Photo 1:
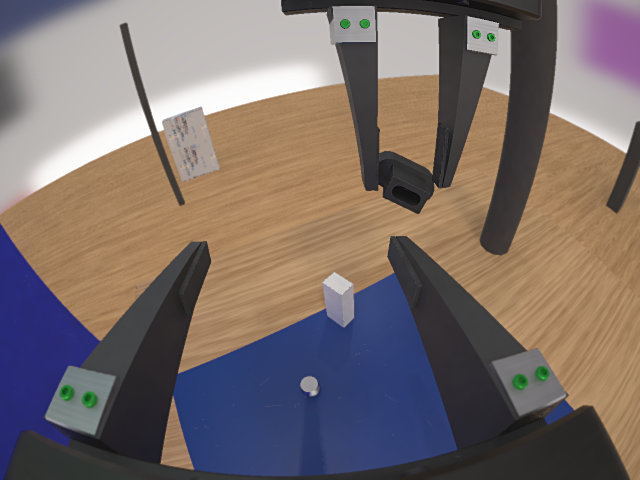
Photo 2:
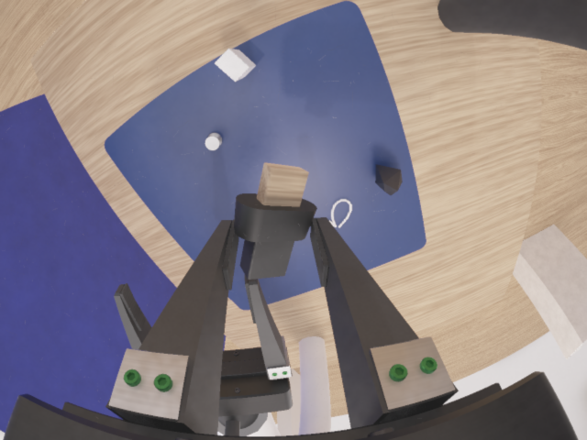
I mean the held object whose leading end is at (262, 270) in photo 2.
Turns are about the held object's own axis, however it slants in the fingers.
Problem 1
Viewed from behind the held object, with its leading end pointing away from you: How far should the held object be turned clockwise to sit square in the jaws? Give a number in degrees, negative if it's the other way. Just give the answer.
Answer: 24

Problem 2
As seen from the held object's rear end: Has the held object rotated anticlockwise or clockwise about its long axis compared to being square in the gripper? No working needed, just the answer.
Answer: Anticlockwise

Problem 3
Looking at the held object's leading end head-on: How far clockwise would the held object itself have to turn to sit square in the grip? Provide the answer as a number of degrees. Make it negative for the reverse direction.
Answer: -24

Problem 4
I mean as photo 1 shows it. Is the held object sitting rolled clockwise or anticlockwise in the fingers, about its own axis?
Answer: Clockwise
